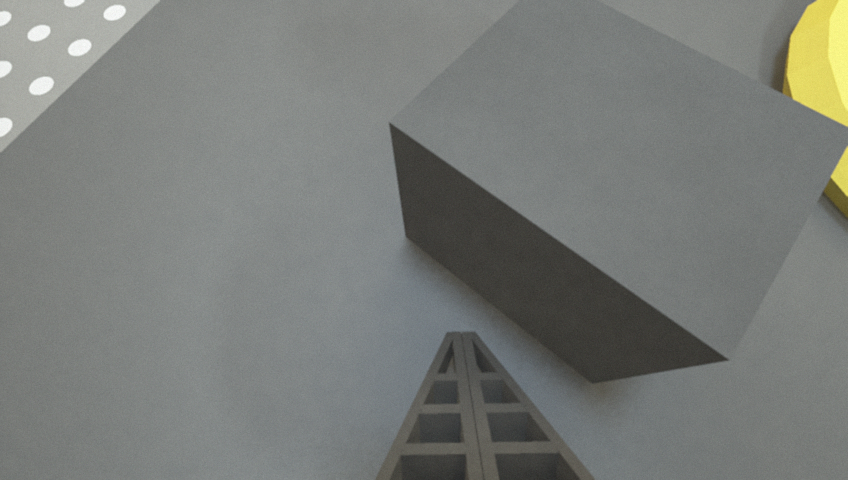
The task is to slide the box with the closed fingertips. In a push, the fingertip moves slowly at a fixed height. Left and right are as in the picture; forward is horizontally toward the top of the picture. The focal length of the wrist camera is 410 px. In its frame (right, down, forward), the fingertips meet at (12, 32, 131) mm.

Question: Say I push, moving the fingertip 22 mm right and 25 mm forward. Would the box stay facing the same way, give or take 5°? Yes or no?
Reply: Yes

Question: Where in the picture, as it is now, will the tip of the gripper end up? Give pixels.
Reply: (522, 264)

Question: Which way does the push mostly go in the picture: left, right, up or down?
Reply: up

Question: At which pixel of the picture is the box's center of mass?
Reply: (571, 197)

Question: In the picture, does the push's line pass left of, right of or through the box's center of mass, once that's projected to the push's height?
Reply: Through it

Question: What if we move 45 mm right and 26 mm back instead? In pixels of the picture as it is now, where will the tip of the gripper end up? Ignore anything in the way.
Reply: (618, 427)
